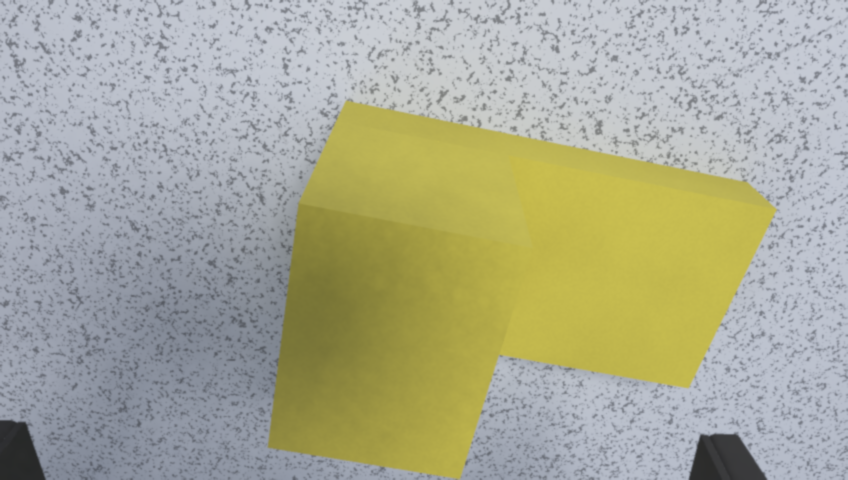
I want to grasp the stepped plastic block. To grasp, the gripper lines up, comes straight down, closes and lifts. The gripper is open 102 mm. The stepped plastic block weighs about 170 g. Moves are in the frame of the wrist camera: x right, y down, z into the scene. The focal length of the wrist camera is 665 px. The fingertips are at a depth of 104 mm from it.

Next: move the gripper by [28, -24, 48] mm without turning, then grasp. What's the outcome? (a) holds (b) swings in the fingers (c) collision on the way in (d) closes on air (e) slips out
a
